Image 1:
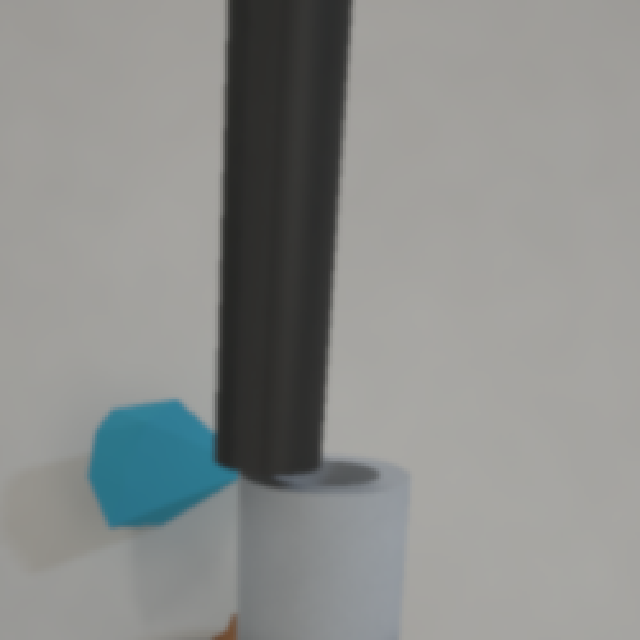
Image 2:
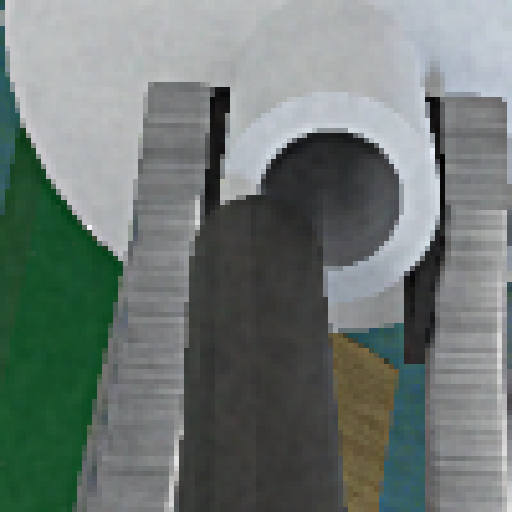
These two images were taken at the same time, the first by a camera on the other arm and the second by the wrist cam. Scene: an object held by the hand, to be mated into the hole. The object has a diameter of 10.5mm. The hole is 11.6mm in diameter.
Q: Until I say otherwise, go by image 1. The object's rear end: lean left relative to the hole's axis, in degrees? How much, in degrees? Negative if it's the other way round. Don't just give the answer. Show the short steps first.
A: Tip at (267, 462)
30 mm back along its center line: (284, 123)
If it were straight, that would be at (274, 122)
The difference has a component of 10.1 px right
At about 11.52 px/mm, that's 10.1 / 11.52 = 0.9 mm
Its rear end leans asin(0.9 / 30) = 2° that way, so its tip points left
Answer: -2
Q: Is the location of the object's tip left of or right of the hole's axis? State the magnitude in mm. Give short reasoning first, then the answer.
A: Tip at (267, 462), hole at (324, 472)
Gap along the axis ≈ 1.8 mm
Pushed straight in, it lands at (267, 481)
Its miss has a component of 56.7 px left
Scale that way ≈ 10.01 px/mm
Offset = 56.7 / 10.01 = 5.7 mm
Answer: left, 5.7 mm
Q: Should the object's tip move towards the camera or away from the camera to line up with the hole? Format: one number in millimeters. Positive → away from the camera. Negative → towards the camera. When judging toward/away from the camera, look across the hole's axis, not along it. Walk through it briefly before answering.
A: Image 1: tip at (267, 462), hole at (324, 472)
Image 2: tip at (256, 257), hole at (330, 200)
Let g be the gap along the axis, d the offset away from image 1's camera, and s the offset to the right in image 1
s ≈ -5.7 mm
In image 1 it looks 0.7 mm out along the axis: 0.97 g + 0.23 d + 0.01 s = 0.7
In image 2 it looks 4.3 mm out along the axis: 0.33 g - 0.94 d + 0.08 s = 4.3
Solving: g = 1.8 mm, d = -4.4 mm
Answer: 4.4
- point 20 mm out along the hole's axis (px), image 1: (332, 265)
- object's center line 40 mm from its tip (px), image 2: (261, 485)
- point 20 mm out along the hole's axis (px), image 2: (333, 292)
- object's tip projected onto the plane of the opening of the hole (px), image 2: (256, 249)
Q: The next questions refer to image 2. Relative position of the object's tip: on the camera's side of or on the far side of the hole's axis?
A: far side
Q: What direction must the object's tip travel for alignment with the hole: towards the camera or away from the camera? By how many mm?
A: towards, 4.2 mm
